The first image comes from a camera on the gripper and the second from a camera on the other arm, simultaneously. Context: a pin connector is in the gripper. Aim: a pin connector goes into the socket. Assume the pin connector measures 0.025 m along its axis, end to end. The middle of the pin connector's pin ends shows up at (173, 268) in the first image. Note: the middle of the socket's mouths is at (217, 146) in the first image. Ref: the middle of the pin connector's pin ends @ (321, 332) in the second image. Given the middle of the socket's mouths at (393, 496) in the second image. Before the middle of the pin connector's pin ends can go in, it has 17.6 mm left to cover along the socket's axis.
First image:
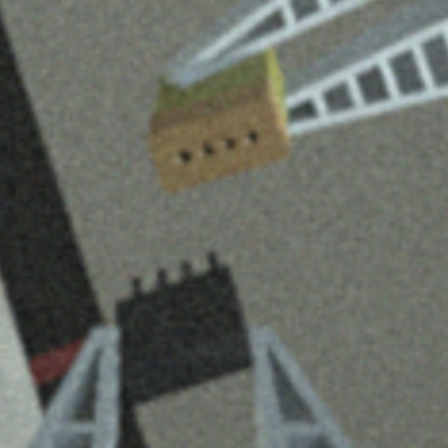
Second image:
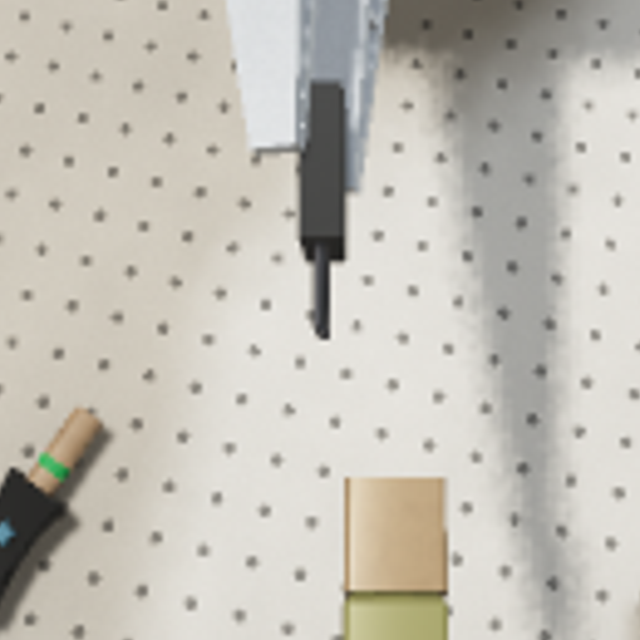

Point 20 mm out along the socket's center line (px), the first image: (213, 205)
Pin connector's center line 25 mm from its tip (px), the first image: (186, 369)
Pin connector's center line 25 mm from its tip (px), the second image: (324, 101)
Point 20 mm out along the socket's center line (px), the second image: (393, 287)
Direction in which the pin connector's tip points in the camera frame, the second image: [-0.01, 0.92, -0.38]
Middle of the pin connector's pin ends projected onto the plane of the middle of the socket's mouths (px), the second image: (317, 509)
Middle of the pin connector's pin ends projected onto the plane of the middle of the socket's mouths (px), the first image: (181, 211)
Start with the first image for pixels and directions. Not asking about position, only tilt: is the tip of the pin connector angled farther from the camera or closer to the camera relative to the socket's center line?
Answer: Farther
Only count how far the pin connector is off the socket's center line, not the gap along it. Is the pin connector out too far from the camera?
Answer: Yes
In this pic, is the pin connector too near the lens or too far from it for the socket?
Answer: Too far
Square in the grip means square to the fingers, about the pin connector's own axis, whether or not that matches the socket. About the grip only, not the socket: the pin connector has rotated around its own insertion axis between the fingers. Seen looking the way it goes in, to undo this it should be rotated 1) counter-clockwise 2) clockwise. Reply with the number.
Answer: 2
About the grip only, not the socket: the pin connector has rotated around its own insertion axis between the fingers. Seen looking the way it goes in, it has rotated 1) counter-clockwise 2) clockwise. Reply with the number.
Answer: 1
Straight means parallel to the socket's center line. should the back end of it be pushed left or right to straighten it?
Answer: left
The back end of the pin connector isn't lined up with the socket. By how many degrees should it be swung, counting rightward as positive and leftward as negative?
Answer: -7°
